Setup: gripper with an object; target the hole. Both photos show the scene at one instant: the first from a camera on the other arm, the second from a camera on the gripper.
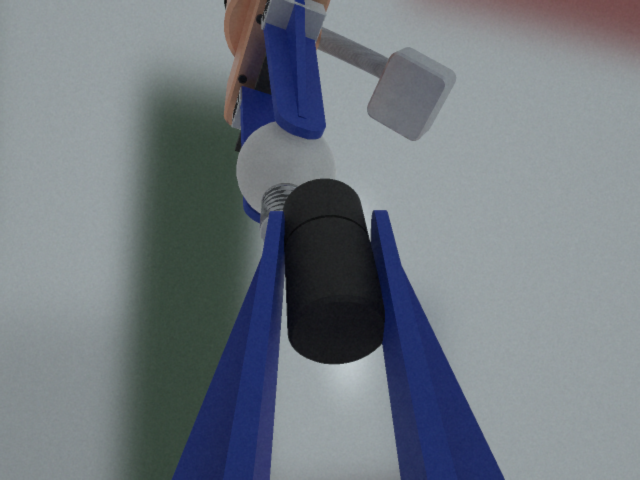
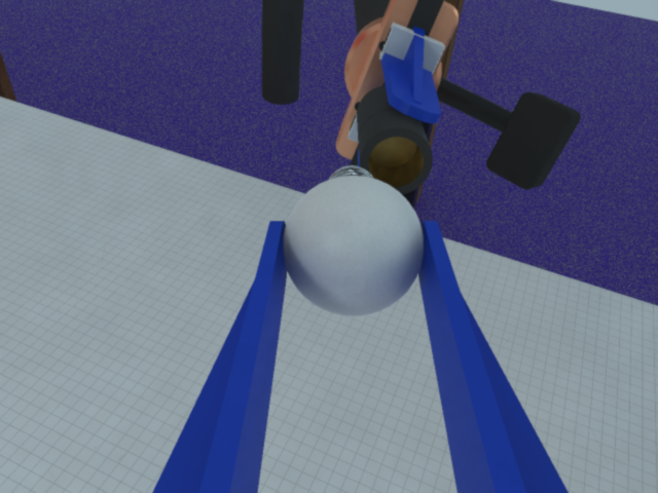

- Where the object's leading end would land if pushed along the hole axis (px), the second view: (351, 181)
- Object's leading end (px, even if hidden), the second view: (351, 188)
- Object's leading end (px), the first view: (285, 233)
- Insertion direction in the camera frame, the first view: [0.08, 0.63, -0.78]
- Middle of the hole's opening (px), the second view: (395, 162)

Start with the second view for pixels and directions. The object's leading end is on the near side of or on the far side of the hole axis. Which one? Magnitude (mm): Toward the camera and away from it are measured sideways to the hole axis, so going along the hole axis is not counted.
5 mm to the far side

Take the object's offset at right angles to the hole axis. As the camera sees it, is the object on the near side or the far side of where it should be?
the far side
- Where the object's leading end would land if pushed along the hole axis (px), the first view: (285, 242)
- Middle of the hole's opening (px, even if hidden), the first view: (322, 212)
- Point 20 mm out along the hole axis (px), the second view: (401, 189)

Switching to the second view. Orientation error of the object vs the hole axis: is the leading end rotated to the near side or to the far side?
Far side

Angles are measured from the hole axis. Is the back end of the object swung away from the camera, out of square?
No
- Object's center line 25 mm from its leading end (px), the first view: (286, 191)
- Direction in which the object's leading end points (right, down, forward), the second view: [0.02, -0.49, 0.87]
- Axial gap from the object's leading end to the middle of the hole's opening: 5 mm
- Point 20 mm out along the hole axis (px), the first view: (317, 176)
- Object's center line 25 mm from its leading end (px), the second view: (352, 222)

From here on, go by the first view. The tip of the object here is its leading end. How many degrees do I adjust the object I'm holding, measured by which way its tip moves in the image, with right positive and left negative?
2°

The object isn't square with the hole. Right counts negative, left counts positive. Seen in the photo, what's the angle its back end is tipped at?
-2°
